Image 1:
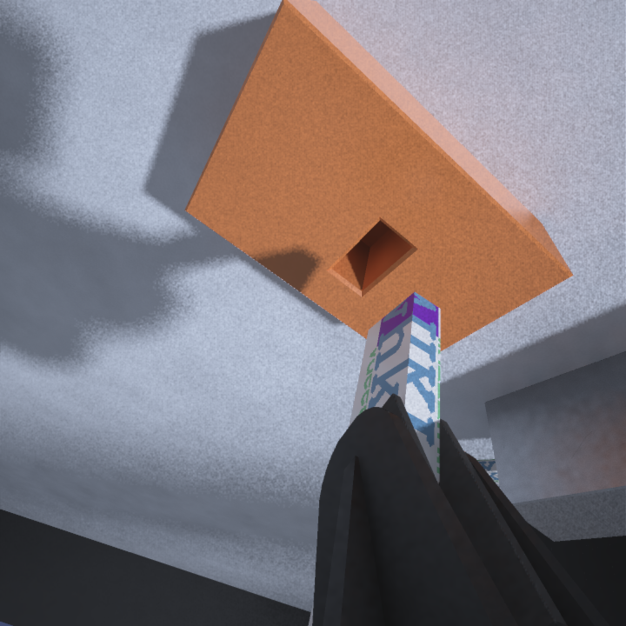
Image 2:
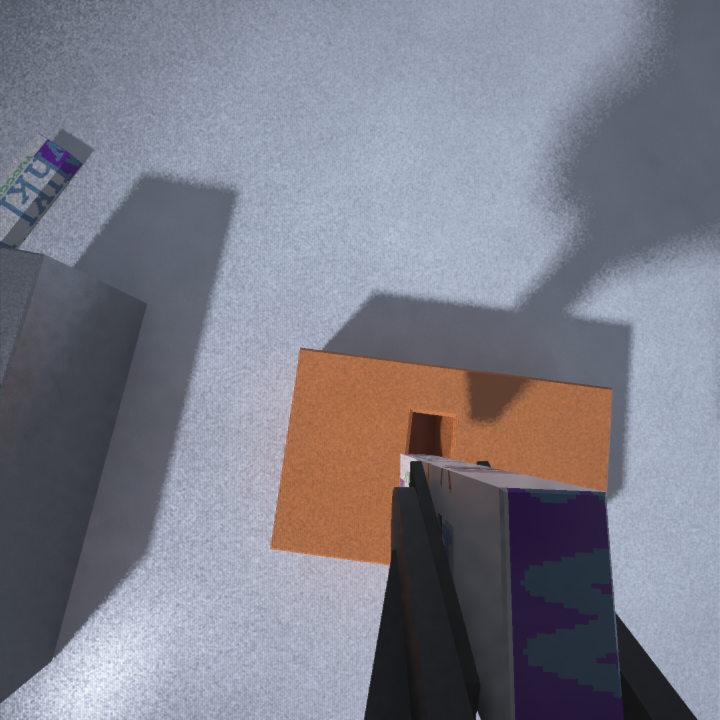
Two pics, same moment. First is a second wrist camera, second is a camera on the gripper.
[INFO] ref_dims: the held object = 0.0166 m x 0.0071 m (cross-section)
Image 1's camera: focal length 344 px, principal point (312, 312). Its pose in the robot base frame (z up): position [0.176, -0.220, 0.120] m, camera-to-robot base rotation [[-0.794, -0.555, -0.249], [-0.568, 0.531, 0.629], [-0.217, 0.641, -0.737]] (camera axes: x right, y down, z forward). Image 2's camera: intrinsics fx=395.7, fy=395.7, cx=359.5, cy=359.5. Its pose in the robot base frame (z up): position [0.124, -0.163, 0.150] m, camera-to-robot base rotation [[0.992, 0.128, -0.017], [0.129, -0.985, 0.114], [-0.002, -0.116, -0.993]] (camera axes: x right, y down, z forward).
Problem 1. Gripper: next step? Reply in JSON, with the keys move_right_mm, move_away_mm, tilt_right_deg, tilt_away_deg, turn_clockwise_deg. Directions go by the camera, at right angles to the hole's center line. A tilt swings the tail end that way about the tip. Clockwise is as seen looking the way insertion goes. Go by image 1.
{"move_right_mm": -9.8, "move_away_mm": 1.1, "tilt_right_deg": 3, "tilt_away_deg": -4, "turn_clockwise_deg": 5}
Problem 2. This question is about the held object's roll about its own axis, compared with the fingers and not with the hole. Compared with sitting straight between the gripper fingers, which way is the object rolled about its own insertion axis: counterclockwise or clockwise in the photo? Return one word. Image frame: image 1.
clockwise
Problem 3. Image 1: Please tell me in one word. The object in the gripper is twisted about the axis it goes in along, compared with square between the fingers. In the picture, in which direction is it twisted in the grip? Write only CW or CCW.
CW
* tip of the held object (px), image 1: (402, 319)
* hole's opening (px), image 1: (369, 260)
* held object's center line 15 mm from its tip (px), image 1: (396, 371)
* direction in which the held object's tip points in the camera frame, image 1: [0.26, -0.69, 0.68]
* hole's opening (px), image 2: (430, 451)
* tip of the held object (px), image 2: (415, 492)
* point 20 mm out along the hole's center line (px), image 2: (444, 461)
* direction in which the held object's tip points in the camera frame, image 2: [0.00, 0.20, 0.98]
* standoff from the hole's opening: 26 mm
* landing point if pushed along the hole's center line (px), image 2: (403, 472)
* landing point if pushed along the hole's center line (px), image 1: (404, 260)
